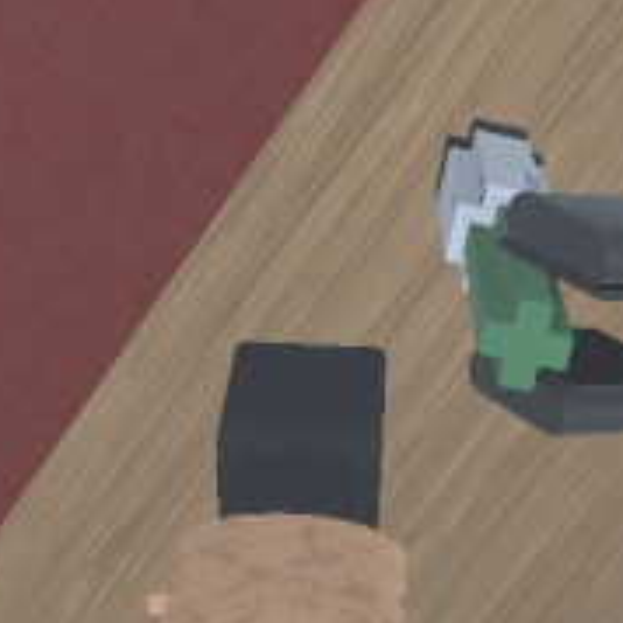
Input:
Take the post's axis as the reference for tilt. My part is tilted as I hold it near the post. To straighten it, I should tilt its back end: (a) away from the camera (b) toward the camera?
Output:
b
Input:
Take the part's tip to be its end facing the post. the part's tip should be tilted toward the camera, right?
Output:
no
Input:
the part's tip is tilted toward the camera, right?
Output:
yes
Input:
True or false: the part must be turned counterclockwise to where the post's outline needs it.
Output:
False
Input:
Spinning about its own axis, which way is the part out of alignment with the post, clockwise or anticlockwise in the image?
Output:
It's out anticlockwise.
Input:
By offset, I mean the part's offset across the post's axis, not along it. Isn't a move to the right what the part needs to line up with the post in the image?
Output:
Yes
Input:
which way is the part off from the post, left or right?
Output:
left
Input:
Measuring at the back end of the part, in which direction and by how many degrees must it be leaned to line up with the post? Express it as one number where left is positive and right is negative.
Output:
-2°
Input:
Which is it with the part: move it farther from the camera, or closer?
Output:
Move it closer to the camera, 5 mm.
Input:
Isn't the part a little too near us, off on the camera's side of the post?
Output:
No
